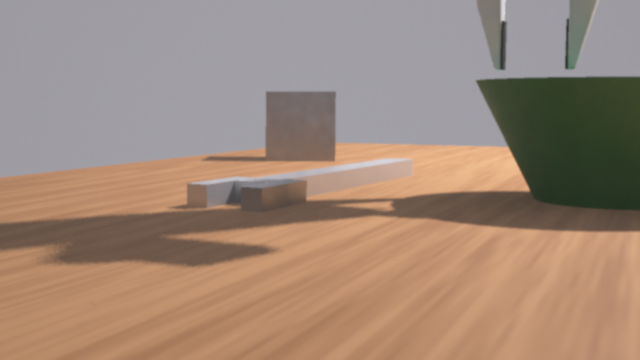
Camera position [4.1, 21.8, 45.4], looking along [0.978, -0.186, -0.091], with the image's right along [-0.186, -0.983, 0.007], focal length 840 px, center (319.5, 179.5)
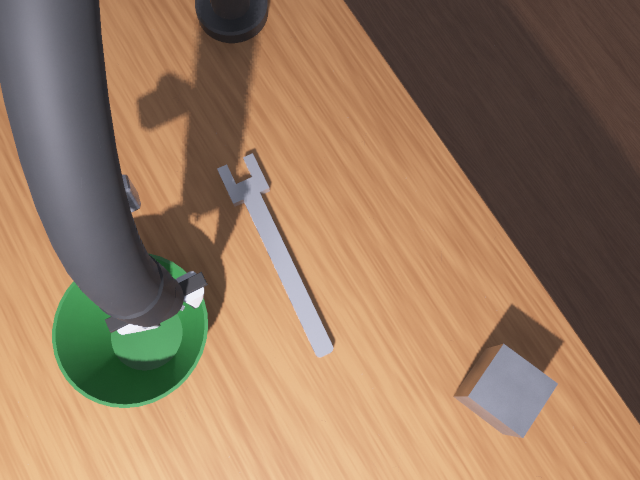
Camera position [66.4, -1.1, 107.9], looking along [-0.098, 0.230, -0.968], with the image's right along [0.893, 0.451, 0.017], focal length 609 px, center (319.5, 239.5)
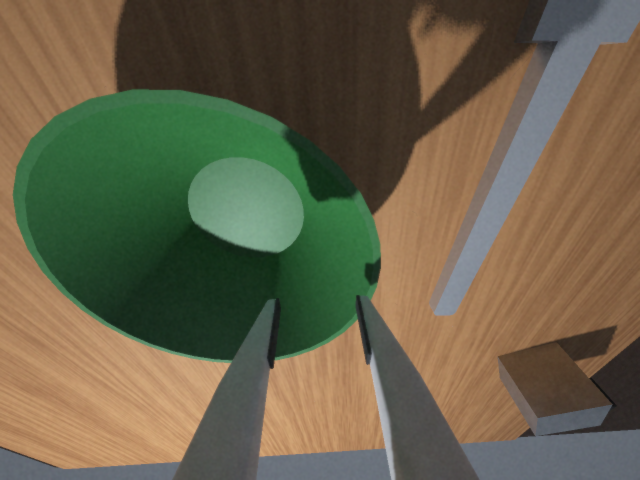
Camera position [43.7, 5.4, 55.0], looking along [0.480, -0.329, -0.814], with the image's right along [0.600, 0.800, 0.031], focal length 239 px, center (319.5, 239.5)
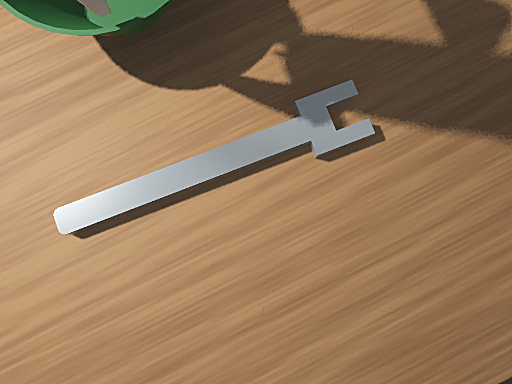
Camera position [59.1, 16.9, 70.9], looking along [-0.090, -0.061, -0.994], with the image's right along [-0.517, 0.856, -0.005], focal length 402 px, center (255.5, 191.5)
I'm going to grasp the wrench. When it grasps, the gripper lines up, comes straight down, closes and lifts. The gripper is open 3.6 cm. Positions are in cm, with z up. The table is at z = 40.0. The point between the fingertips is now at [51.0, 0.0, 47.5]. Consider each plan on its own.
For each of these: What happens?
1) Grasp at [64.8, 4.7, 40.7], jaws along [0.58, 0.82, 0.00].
It swings in the fingers, since they grip too far from its center of mass.
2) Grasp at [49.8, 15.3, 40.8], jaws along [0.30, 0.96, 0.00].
A finger hits the wrench on the way in.
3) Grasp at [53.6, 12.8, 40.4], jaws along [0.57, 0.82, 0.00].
It's held firmly, and lifts cleanly.
